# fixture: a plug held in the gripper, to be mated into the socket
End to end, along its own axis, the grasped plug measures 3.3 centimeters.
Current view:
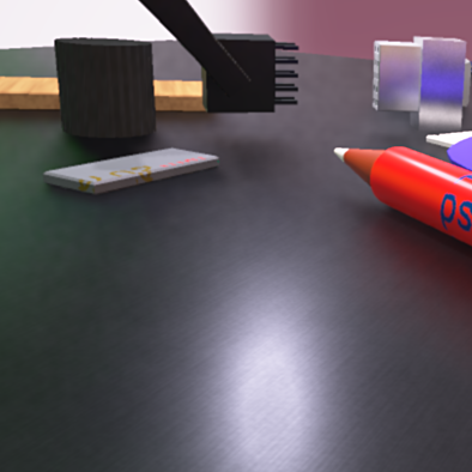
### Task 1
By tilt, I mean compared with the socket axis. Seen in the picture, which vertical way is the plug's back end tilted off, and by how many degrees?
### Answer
Down, 1.6°
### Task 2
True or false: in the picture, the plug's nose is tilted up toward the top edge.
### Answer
True
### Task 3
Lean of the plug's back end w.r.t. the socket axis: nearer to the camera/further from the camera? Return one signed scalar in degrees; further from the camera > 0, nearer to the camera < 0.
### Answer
-8.6
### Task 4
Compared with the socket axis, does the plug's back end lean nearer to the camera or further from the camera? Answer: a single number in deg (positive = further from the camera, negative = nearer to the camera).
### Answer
-8.6
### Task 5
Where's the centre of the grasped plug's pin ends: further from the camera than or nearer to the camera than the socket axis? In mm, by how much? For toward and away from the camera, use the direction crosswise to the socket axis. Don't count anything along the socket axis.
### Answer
Unclear from this view: probably between 11.0 mm nearer and 0.0 mm. I'd look again from closer, or from another side.
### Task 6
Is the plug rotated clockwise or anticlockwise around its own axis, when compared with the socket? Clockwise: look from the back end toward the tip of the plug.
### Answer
clockwise
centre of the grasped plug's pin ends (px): (296, 73)
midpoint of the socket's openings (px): (375, 76)
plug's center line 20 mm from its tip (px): (241, 73)
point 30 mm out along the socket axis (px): (298, 73)
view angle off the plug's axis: 76.0 deg
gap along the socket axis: 31.5 mm
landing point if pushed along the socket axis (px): (378, 76)
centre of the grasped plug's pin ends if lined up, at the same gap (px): (294, 72)
